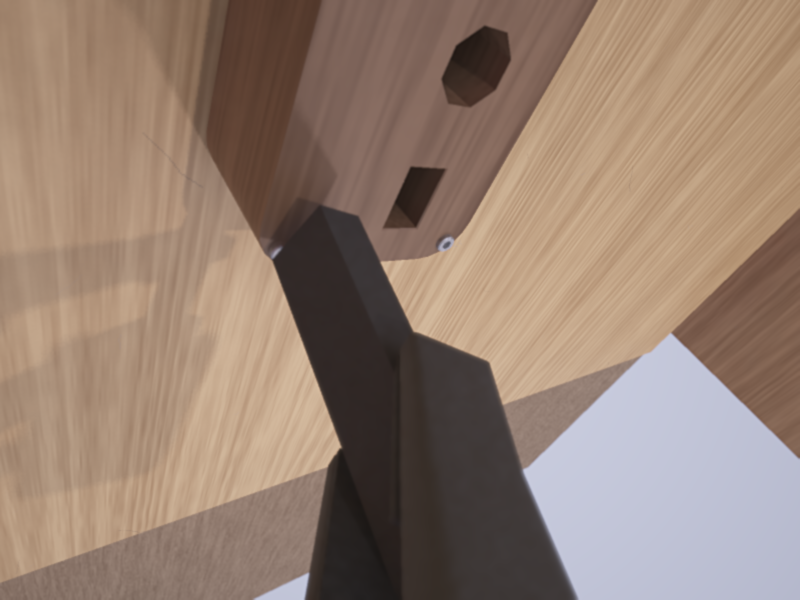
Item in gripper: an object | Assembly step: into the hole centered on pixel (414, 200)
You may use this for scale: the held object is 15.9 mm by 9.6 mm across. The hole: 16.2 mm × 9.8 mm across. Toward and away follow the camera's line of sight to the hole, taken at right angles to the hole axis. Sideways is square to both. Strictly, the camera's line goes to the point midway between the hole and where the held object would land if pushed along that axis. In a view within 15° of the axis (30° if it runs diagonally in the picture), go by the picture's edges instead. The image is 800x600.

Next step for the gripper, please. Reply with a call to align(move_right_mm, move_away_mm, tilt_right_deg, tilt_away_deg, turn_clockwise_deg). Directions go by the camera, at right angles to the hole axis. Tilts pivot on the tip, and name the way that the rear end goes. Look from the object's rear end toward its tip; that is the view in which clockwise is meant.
align(20.8, 15.4, 9, -5, -16)

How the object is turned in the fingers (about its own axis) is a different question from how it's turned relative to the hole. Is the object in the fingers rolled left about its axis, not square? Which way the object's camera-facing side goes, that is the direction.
No

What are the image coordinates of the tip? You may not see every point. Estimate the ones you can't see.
(314, 237)

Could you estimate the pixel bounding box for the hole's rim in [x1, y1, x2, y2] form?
[383, 167, 446, 229]

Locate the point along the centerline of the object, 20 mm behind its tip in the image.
(352, 325)

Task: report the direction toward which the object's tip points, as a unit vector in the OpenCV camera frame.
[-0.39, -0.82, 0.41]

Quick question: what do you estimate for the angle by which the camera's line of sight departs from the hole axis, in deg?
52

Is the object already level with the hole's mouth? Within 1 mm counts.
No

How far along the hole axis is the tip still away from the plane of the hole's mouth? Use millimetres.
5.2 mm

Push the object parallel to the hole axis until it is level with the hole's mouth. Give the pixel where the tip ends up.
(304, 220)

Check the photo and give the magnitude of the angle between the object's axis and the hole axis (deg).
10
